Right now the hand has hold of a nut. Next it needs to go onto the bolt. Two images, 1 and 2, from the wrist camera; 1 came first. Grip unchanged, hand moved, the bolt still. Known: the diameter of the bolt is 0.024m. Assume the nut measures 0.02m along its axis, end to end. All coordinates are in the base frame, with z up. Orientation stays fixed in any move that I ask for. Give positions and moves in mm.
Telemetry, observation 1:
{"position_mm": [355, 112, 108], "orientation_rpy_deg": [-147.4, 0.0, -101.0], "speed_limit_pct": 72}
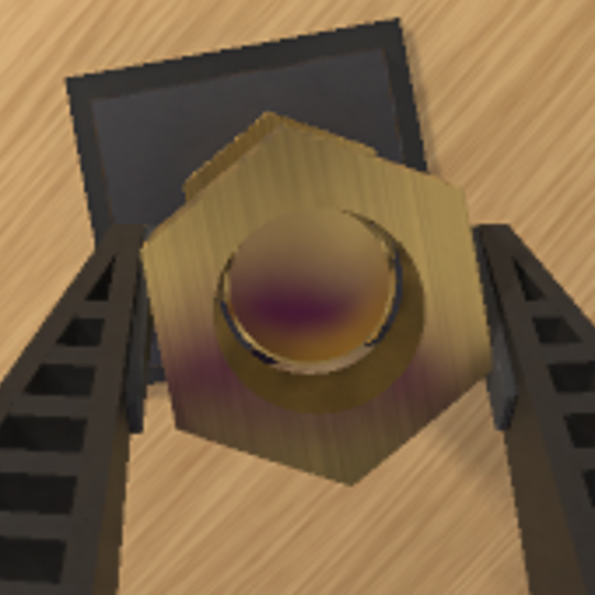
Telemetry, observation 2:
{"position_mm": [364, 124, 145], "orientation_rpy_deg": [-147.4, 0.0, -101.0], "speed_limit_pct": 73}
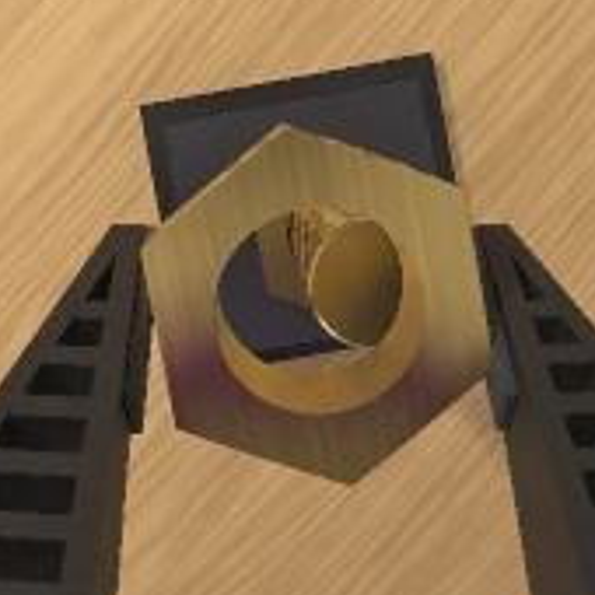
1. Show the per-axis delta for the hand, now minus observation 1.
[9, 12, 37]
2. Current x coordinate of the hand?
364 mm
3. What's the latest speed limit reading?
73%
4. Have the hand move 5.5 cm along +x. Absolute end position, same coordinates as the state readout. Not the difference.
[419, 124, 145]
